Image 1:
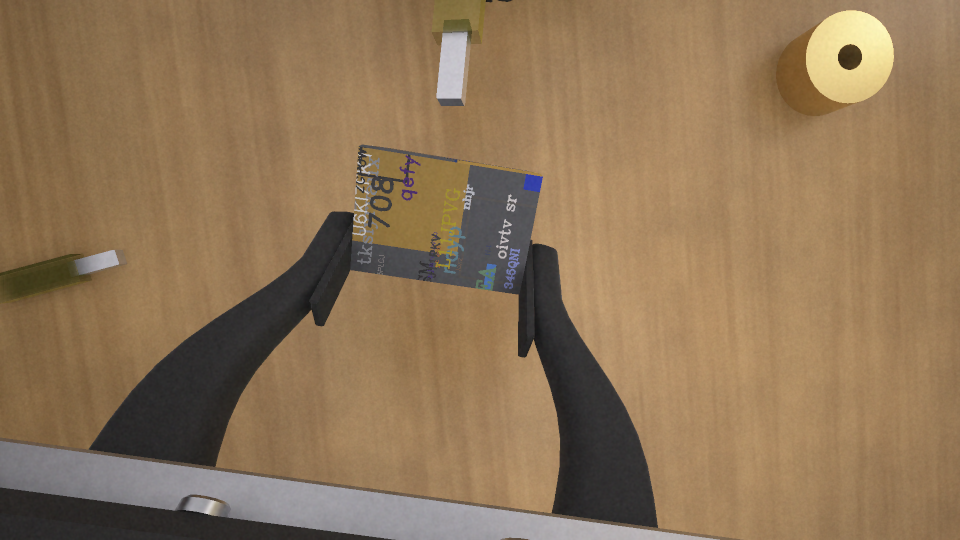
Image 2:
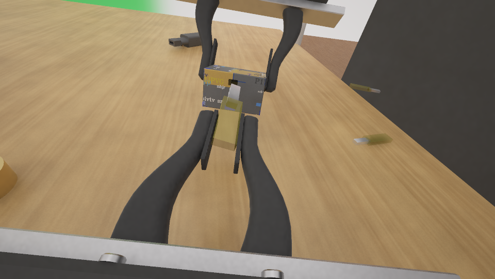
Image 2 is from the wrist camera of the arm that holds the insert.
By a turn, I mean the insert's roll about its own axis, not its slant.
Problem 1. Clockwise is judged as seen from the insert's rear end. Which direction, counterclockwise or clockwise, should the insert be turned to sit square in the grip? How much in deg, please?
counterclockwise, 14°
